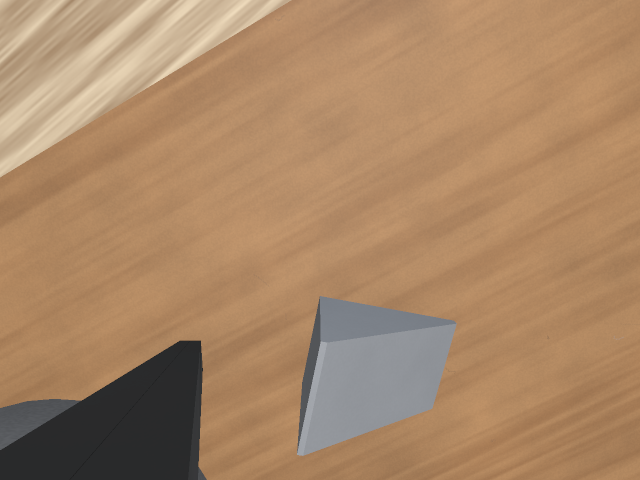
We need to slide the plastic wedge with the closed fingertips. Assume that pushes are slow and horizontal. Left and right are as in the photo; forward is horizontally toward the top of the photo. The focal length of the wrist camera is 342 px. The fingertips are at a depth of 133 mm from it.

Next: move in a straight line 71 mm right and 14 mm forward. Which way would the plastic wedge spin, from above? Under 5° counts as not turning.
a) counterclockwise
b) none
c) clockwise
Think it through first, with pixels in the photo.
The push goes from [192, 353] to [377, 318].
In the photo, it goes mostly right.
The center of mass is at [362, 365].
The push's line passes above the center of mass.
Pushing right, above the center of mass, turns it clockwise.
Answer: c
